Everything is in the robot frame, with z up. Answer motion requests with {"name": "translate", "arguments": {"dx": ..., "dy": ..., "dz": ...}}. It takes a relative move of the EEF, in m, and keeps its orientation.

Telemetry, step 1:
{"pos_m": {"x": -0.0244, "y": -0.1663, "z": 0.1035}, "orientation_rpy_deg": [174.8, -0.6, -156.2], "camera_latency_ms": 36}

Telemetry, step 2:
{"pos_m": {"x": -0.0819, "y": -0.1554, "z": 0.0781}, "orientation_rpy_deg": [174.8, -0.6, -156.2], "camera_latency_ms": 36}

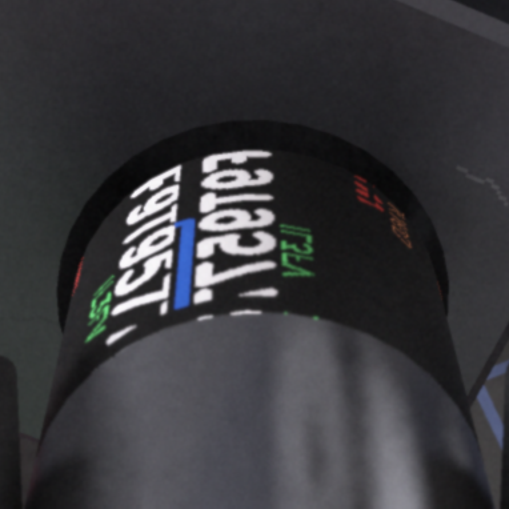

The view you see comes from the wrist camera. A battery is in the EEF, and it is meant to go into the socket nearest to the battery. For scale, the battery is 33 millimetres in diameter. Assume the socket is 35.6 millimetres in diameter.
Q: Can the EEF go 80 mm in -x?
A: {"name": "translate", "arguments": {"dx": -0.0800, "dy": 0.0000, "dz": 0.0000}}
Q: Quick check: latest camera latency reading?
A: 36 ms
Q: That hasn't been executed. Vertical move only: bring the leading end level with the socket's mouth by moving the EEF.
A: {"name": "translate", "arguments": {"dx": 0.0000, "dy": 0.0000, "dz": -0.0019}}
